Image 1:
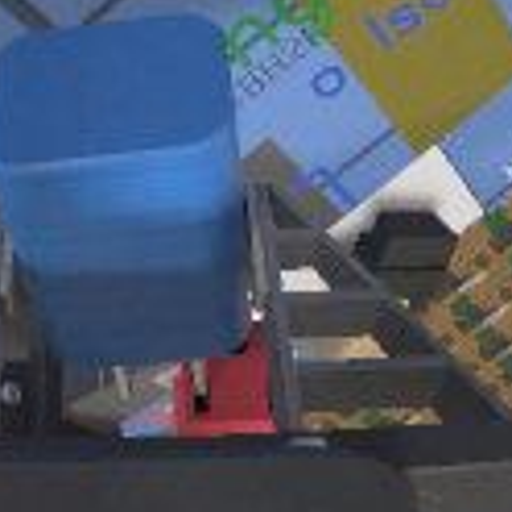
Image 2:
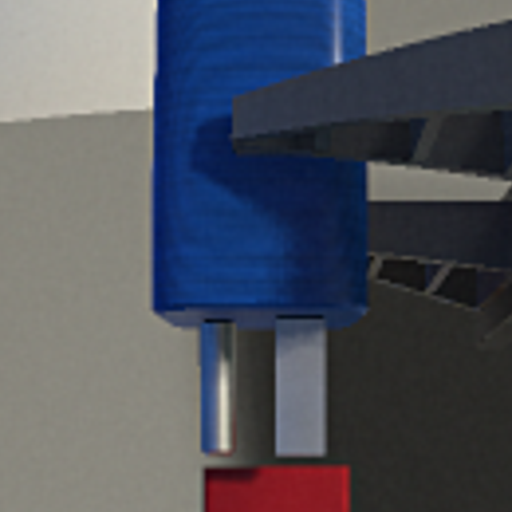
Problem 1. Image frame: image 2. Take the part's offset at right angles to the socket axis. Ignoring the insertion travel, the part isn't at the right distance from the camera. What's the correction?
Move it farther from the camera.

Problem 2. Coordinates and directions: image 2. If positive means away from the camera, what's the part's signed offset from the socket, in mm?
-13 mm

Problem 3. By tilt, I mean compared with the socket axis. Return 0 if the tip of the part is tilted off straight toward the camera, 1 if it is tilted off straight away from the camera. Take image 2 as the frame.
1

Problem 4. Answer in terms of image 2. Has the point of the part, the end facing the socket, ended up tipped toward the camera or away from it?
Away from it

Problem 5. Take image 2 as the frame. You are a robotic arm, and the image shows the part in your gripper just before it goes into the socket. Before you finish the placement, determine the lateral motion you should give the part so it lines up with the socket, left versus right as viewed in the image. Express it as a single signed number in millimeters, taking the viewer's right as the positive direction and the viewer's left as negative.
+2 mm
